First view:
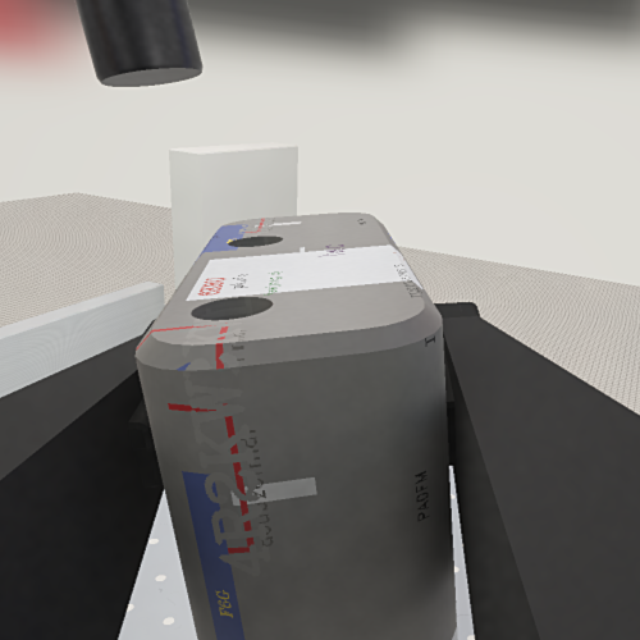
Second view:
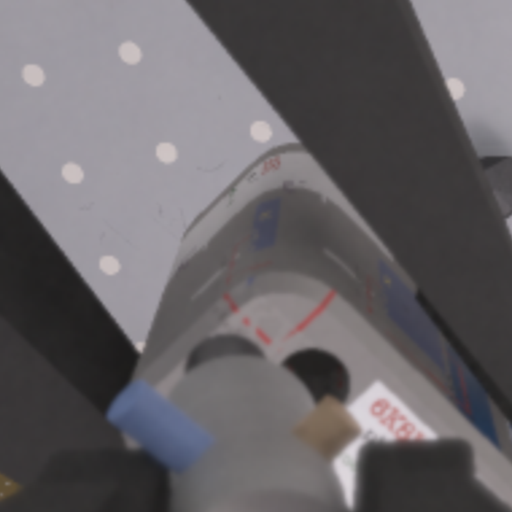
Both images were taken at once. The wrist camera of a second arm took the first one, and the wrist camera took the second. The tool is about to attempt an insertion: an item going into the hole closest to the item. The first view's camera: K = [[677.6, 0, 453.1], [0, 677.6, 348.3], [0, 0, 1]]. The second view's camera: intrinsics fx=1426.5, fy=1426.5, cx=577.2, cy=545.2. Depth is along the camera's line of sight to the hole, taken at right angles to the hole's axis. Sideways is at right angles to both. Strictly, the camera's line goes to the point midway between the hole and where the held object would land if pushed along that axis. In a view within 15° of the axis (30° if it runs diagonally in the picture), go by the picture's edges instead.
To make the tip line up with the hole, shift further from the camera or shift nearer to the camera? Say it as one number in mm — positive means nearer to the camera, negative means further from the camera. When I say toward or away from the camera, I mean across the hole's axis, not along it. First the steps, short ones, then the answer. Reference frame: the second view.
The second view: tip at (227, 371), hole at (312, 383)
The first view: tip at (152, 78), hole at (232, 307)
Let g be the gap along the axis, d the offset away from the second view's camera, and s the offset to the right in the second view
s ≈ -7.5 mm
In the second view it looks -0.5 mm out along the axis: 0.36 g + 0.93 d + 0.07 s = -0.5
In the first view it looks 16.3 mm out along the axis: 0.96 g + 0.13 d + 0.23 s = 16.3
Solving: g = 19.8 mm, d = -7.6 mm
So: -7.6
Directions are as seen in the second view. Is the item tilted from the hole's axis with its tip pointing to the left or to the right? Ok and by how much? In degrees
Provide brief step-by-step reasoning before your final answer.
Tip at (227, 371)
20 mm back along its center line: (249, 472)
If it were straight, that would be at (207, 471)
The difference has a component of 41.8 px to the right
At about 14.66 px/mm, that's 41.8 / 14.66 = 2.9 mm
Its rear end leans asin(2.9 / 20) = 8° that way, so its tip points to the left
So: left, 8°
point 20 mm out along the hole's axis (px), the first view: (195, 77)
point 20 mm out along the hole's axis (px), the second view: (309, 467)
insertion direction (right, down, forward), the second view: [-0.15, -0.46, 0.88]
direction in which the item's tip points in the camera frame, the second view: [-0.29, -0.46, 0.84]
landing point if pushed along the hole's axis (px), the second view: (241, 298)
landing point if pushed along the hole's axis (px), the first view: (201, 347)
